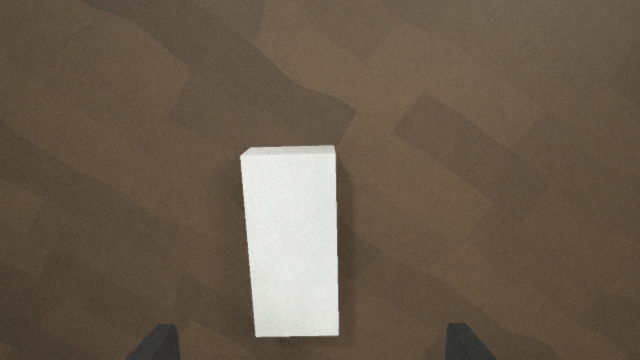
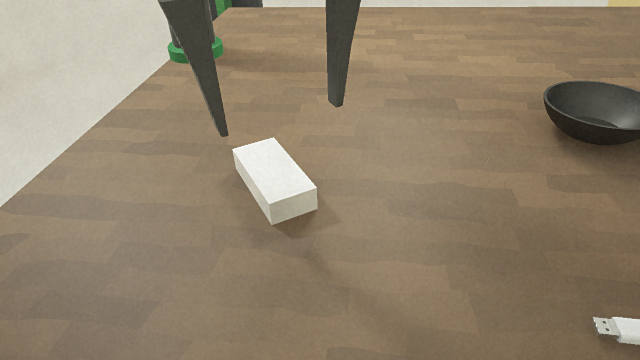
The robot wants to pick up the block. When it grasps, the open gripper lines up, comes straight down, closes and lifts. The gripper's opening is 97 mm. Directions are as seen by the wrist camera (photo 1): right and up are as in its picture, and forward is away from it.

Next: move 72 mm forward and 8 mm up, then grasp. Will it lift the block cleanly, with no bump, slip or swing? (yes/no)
yes

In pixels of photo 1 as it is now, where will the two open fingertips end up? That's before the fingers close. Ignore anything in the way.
(228, 270) and (400, 268)

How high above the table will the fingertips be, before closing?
6 mm
